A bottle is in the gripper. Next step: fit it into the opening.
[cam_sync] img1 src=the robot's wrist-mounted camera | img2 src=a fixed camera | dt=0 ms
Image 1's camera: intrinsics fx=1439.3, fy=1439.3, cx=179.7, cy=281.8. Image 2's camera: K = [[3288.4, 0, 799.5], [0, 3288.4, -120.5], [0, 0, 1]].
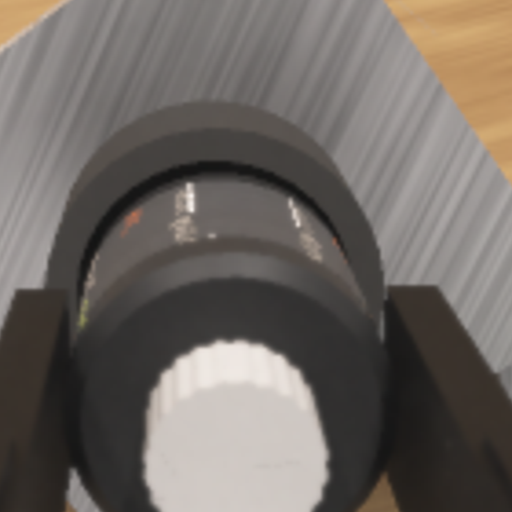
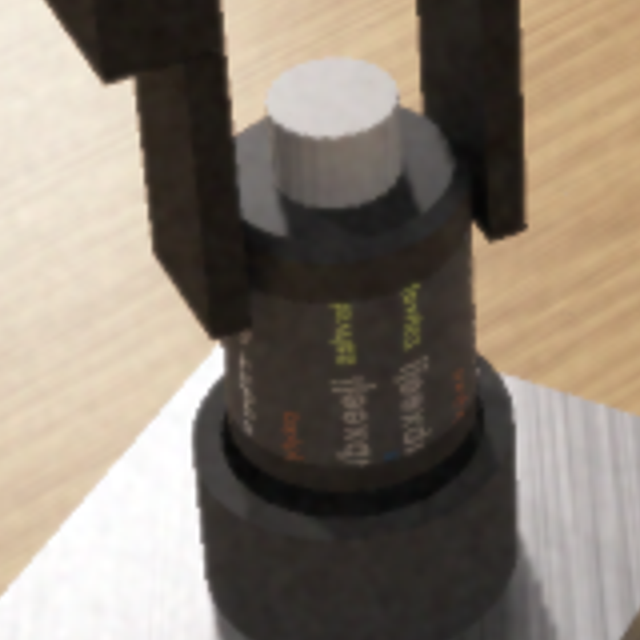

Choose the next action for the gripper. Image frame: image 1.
It's lined up and straight, so guide it straight in.
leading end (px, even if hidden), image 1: (217, 299)
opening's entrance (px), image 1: (214, 296)
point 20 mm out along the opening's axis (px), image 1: (219, 342)
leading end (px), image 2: (354, 414)
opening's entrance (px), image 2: (353, 425)
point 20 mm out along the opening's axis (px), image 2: (345, 319)
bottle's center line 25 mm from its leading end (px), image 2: (345, 280)
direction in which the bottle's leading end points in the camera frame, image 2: [-0.02, 0.83, 0.55]
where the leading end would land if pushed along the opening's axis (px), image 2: (355, 424)
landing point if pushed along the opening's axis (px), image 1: (217, 295)
